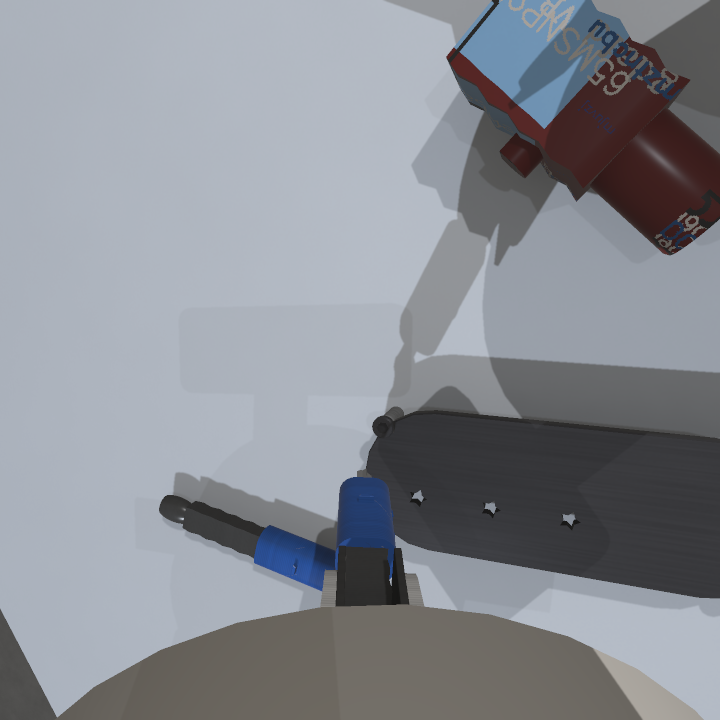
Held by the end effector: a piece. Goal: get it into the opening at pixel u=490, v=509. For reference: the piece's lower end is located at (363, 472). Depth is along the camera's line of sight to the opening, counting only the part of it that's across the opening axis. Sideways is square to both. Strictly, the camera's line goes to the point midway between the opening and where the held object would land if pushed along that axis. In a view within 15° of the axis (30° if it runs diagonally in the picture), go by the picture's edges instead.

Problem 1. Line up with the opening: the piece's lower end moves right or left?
right

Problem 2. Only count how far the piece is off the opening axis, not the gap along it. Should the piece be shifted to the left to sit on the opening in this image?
No

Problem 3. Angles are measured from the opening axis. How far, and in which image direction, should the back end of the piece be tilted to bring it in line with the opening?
19° to the left

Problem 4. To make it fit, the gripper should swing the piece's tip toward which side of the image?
Right

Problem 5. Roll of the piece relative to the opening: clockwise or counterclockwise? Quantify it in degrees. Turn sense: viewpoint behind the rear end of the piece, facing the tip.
3 degrees clockwise

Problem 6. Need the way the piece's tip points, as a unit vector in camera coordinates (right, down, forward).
[-0.01, -0.25, 0.97]

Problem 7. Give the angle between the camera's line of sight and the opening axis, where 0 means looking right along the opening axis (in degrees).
24

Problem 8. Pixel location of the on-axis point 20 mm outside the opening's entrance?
(483, 542)

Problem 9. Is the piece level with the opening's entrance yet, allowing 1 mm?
no

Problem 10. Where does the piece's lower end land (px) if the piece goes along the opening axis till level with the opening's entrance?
(372, 461)
